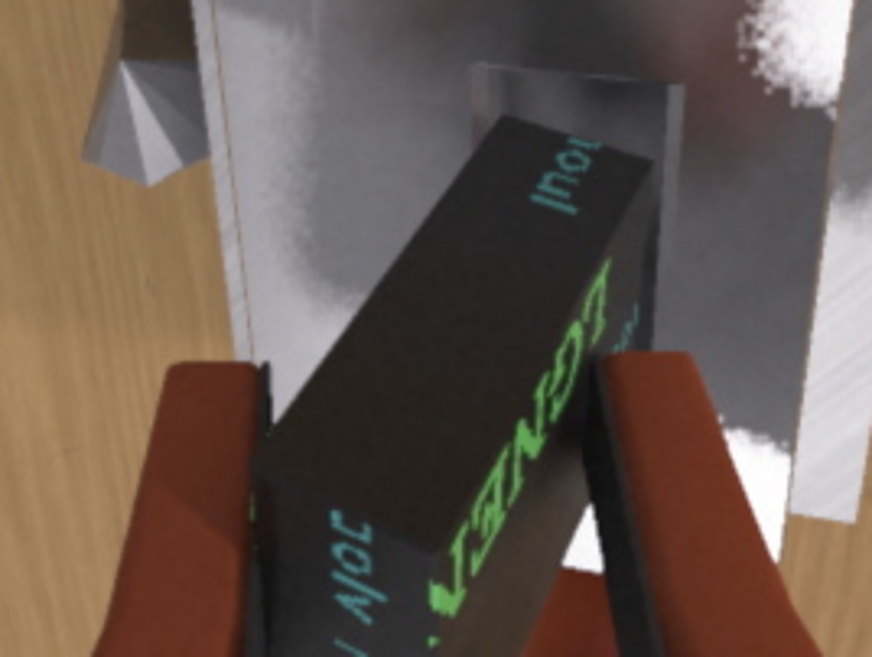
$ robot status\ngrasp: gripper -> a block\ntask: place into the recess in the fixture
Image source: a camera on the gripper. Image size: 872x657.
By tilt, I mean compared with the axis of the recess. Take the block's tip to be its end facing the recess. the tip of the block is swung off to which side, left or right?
right

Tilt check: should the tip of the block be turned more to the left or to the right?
left

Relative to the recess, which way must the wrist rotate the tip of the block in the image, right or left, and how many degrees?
Left, 15 degrees

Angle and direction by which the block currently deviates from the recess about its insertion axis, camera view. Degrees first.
2° clockwise

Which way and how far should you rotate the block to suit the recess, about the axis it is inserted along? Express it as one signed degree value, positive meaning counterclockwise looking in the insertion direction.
+2°
